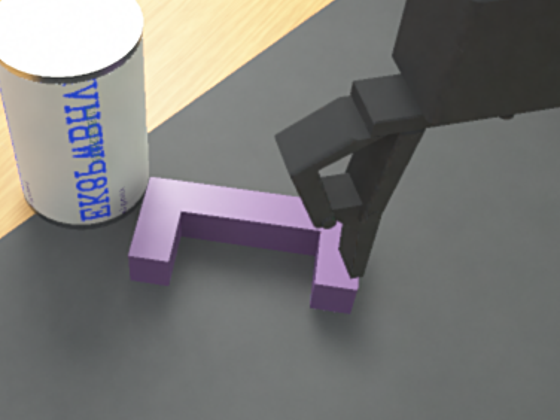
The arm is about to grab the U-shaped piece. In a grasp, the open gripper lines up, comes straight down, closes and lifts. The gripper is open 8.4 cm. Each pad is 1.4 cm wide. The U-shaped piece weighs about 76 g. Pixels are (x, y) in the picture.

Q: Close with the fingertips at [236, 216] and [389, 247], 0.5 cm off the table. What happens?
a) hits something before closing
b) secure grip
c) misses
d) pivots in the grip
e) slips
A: a
